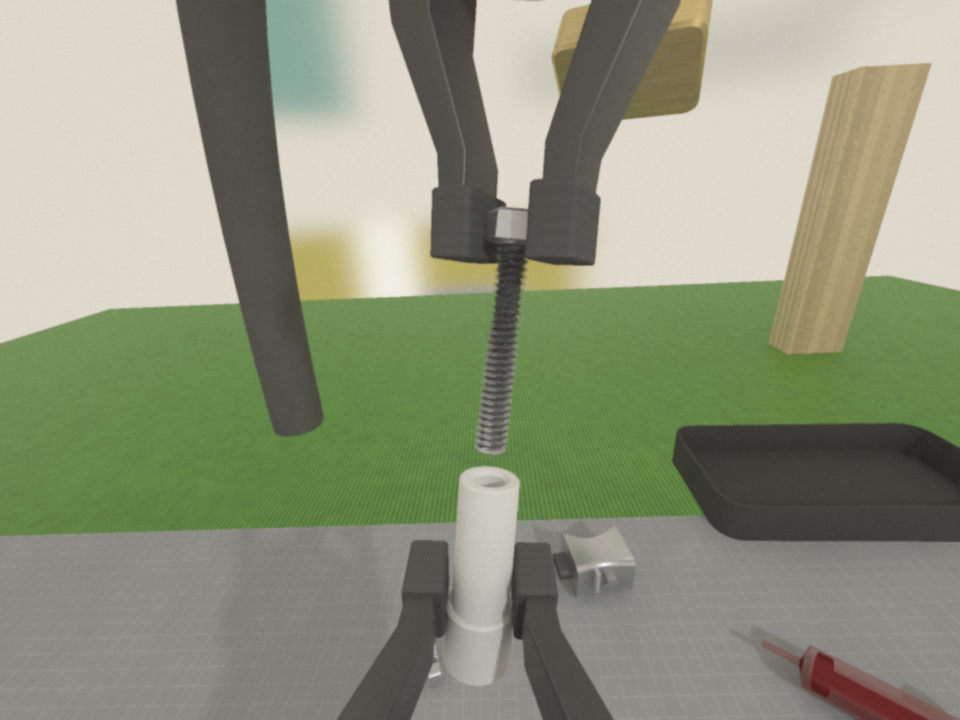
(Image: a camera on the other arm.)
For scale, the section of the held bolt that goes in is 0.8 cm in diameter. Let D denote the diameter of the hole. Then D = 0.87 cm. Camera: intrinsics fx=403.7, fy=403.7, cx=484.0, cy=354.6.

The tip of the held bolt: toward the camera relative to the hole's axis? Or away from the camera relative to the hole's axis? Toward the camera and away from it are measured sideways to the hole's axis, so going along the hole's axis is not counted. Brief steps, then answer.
Tip at [490, 449], hole at [489, 478]
Gap along the axis ≈ 10.2 mm
Pushed straight in, it lands at [487, 488]
Its miss has a component of 10.2 px toward the camera
Scale that way ≈ 1.7 px/mm
Offset = 10.2 / 1.7 = 6.0 mm
Final answer: toward
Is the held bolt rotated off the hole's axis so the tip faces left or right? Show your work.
Tip at [490, 449]
50 mm back along its center line: [514, 242]
If it were straight, that would be at [505, 241]
The difference has a component of 8.5 px right
At about 4.33 px/mm, that's 8.5 / 4.33 = 2.0 mm
Its tail end leans asin(2.0 / 50) = 2° that way, so its tip points left
Final answer: left
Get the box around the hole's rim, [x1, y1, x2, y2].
[473, 471, 506, 485]
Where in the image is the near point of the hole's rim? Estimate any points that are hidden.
[489, 485]
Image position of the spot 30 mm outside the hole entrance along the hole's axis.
[498, 366]
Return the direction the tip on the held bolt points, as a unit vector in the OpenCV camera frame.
[-0.11, 0.98, 0.13]
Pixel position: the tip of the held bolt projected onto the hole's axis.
[492, 441]
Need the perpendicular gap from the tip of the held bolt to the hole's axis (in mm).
6.0 mm
